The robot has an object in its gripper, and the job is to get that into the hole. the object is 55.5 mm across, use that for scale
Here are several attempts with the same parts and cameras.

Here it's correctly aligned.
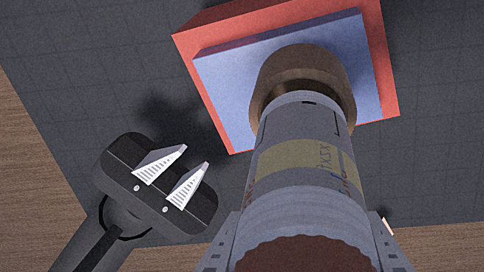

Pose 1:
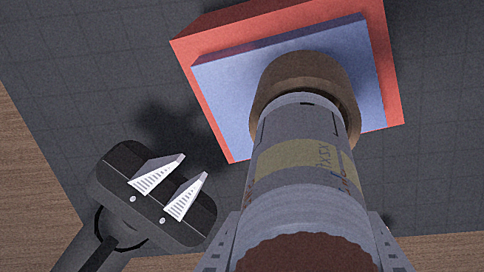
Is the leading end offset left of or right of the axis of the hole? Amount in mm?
2.7 mm left

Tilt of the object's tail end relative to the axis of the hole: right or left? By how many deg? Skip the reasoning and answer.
1.0° right

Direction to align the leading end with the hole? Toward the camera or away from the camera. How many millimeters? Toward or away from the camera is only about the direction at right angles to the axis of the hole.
0.1 mm away
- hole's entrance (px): (305,127)
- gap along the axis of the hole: 0.7 mm

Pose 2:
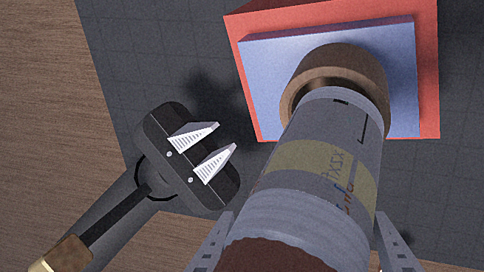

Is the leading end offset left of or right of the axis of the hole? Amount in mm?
4.2 mm right

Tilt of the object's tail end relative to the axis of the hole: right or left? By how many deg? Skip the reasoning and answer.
4.6° left

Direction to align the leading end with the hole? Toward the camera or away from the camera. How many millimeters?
3.1 mm away
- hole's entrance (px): (332,117)
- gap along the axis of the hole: 7.9 mm

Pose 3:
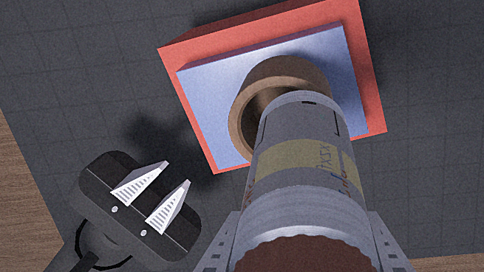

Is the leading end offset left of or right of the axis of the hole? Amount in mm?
13.0 mm right

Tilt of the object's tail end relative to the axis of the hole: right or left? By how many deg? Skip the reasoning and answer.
0.3° right

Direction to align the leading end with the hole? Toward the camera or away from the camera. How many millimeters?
4.6 mm away
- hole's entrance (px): (283,127)
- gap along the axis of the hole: 5.4 mm

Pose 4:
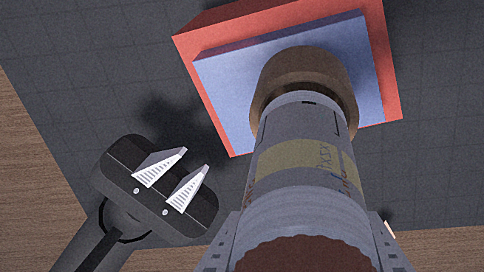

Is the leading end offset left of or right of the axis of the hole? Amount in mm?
0.8 mm left

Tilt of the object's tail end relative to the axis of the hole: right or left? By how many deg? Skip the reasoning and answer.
0.4° right

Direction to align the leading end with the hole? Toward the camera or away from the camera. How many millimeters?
0.3 mm away
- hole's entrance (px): (304,121)
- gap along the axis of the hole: 6.3 mm

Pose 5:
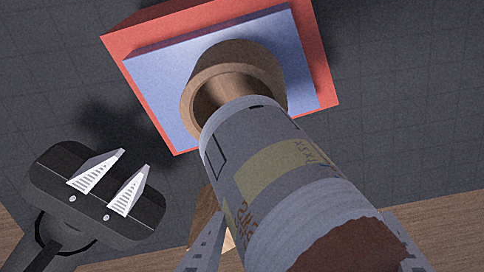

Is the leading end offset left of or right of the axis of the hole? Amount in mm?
7.3 mm right

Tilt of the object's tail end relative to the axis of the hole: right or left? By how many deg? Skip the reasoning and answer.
22.6° right
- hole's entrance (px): (235,111)
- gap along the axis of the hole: 25.8 mm

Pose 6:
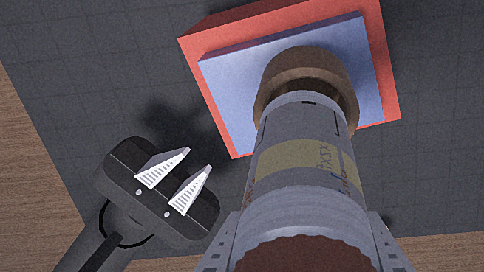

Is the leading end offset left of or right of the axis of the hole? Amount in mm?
2.5 mm left

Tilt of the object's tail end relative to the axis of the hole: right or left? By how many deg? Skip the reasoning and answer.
0.2° left

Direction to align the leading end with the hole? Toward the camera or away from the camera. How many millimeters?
1.0 mm away
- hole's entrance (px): (306,116)
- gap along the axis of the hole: 13.5 mm

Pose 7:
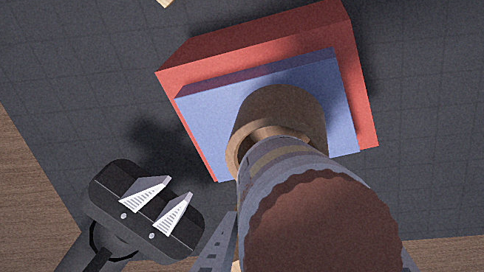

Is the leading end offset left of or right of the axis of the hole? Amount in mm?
2.6 mm right

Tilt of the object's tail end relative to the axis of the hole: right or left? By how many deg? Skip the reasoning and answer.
9.3° right
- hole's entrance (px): (277,160)
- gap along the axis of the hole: 15.0 mm
